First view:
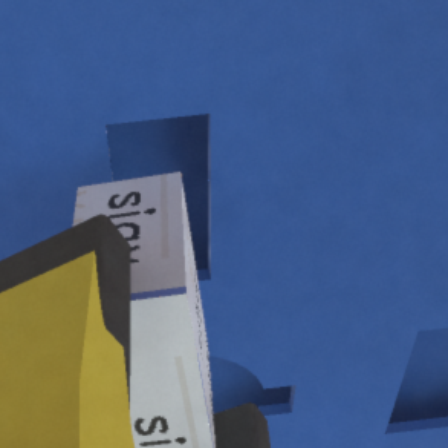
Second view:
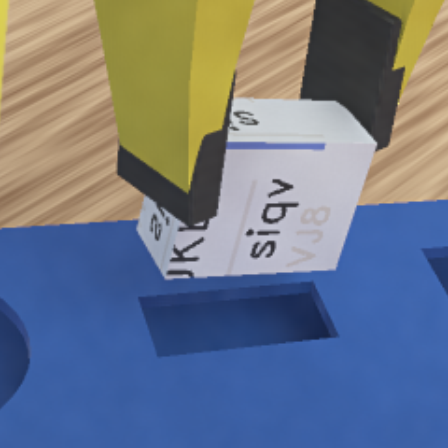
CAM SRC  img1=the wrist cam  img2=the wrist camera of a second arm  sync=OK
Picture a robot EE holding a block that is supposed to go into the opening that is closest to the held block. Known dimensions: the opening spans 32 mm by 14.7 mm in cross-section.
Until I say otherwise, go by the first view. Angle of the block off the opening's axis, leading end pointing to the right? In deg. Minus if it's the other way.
5
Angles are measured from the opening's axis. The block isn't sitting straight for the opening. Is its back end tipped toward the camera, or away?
Toward
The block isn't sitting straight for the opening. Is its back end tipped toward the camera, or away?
Toward
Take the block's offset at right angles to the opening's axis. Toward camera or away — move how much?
1 mm toward the camera.
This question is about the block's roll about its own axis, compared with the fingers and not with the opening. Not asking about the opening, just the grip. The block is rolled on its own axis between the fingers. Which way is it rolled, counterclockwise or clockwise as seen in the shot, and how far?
Clockwise, 20°
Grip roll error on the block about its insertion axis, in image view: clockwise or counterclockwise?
clockwise
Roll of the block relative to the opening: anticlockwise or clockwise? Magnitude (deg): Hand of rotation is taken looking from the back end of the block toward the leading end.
Anticlockwise, 6 degrees
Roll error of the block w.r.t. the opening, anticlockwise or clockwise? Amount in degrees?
Anticlockwise, 6 degrees
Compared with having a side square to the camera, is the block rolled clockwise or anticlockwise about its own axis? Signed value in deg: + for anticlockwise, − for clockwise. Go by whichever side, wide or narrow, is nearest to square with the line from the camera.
10
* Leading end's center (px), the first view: [148, 273]
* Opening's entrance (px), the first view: [164, 210]
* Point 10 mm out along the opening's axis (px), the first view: [171, 254]
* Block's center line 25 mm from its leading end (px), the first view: [148, 397]
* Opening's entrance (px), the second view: [239, 317]
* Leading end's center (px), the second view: [237, 250]
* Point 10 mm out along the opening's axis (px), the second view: [248, 273]
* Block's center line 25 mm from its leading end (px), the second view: [274, 122]
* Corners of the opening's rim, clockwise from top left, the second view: [137, 297], [313, 281], [339, 336], [157, 357]
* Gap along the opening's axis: 12 mm
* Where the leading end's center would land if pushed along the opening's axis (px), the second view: [227, 303]
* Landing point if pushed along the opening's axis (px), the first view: [142, 219]
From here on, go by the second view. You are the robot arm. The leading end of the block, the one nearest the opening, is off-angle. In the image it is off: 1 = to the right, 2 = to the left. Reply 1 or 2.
2
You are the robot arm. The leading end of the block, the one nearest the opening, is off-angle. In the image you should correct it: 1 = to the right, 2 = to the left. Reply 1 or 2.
1
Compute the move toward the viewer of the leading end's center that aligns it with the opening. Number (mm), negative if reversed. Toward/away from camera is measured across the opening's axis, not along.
3
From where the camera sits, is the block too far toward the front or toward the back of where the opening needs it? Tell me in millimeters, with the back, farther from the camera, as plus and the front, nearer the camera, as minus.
+3 mm
